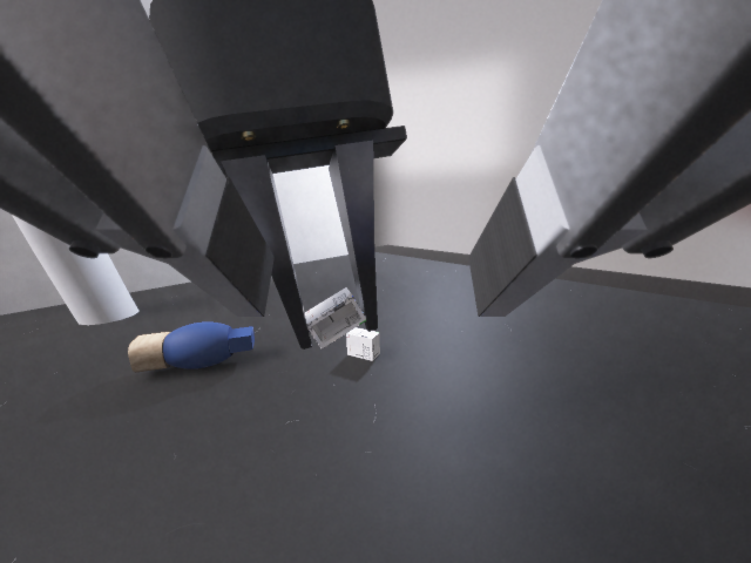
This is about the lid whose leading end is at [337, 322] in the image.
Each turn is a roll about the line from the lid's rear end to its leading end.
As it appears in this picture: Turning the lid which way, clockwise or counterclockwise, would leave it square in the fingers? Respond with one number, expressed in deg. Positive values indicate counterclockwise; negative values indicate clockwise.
-19

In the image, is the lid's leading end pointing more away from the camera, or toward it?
Toward

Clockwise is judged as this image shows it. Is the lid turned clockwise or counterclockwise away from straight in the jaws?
Counterclockwise

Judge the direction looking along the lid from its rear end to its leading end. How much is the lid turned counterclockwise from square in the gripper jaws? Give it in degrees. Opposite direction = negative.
-19

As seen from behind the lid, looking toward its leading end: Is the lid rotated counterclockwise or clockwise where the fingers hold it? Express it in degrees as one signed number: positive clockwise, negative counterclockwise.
19
